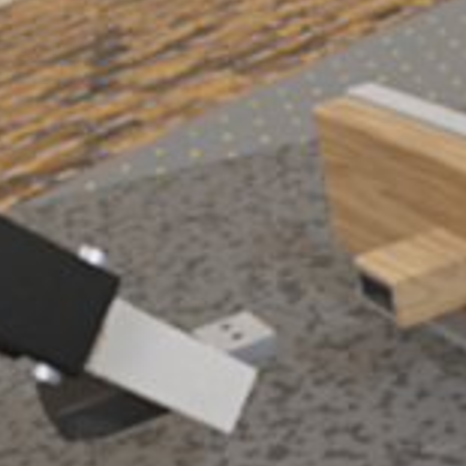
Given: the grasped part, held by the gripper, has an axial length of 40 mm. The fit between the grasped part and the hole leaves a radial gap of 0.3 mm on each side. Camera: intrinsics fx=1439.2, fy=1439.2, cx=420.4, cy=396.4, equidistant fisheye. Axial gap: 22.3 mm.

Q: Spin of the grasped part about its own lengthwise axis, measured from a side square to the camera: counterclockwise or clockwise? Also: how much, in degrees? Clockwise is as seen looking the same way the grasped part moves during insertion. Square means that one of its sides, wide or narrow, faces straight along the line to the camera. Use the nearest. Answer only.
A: Clockwise, 25 degrees
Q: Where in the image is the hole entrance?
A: (376, 292)
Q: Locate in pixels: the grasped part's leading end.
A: (263, 332)
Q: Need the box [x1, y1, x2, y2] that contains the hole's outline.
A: [358, 269, 395, 315]
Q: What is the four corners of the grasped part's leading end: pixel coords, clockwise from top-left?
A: (247, 310), (275, 331), (280, 355), (252, 333)
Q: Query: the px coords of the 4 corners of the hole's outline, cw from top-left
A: (358, 269), (391, 288), (395, 315), (362, 295)
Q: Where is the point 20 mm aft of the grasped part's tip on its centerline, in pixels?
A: (157, 371)
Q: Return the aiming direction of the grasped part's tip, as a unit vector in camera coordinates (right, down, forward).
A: [0.86, -0.34, 0.38]
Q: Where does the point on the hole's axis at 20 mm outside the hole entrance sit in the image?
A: (276, 328)
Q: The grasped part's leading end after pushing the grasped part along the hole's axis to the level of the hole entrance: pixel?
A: (376, 292)
